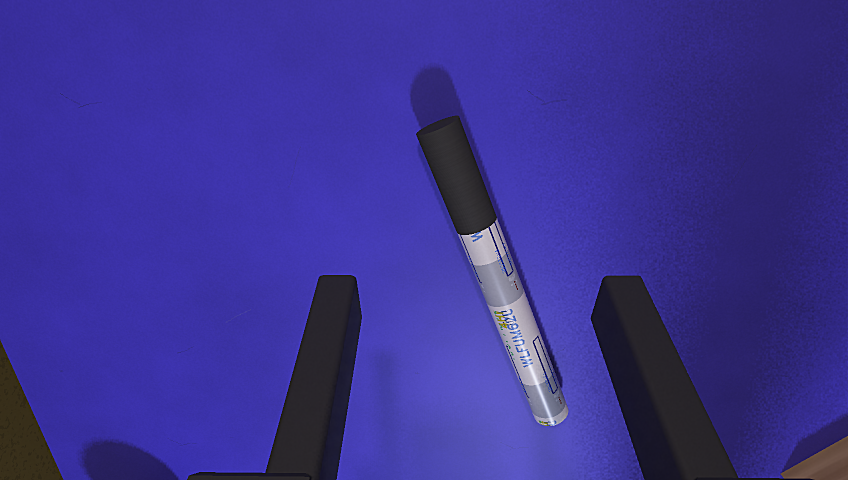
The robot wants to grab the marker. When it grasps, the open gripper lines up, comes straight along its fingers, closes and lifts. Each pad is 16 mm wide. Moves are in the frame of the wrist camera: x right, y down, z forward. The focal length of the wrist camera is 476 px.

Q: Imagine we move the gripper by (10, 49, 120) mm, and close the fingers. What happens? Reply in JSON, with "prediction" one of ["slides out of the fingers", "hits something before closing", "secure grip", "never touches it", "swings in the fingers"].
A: {"prediction": "hits something before closing"}

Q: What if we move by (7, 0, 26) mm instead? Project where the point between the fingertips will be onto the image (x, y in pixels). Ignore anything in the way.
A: (490, 284)

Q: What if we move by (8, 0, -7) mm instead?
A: (516, 297)

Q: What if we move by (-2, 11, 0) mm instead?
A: (466, 338)

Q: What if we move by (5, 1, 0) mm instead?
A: (498, 300)

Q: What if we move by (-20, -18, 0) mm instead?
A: (394, 219)

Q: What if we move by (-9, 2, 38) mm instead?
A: (436, 287)

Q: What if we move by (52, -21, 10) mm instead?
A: (670, 212)

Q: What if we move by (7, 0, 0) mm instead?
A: (503, 294)
